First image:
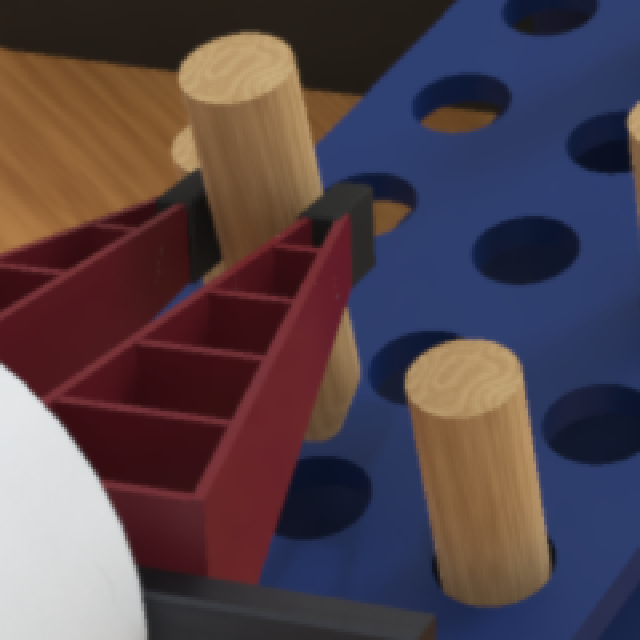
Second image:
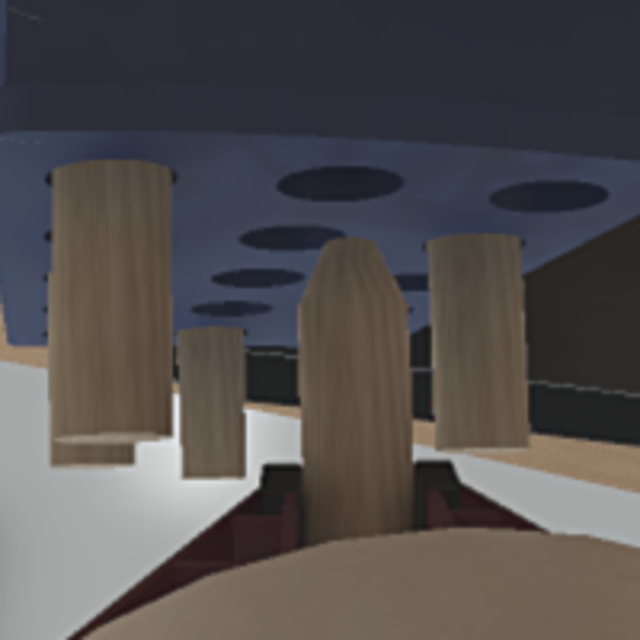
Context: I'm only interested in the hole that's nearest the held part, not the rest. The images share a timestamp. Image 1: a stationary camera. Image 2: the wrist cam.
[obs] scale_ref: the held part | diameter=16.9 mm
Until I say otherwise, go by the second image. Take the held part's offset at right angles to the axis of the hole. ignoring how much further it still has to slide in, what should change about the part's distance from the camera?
make it closer
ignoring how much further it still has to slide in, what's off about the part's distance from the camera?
it's too far
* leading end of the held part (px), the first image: (318, 424)
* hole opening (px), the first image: (313, 497)
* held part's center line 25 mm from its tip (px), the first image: (291, 308)
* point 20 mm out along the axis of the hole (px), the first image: (292, 404)
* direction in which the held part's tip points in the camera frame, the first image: [0.16, 0.77, 0.62]
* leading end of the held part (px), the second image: (350, 243)
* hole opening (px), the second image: (340, 184)
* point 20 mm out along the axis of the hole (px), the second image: (345, 316)
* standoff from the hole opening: 0.0069 m
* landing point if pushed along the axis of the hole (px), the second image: (348, 201)
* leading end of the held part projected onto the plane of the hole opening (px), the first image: (325, 455)
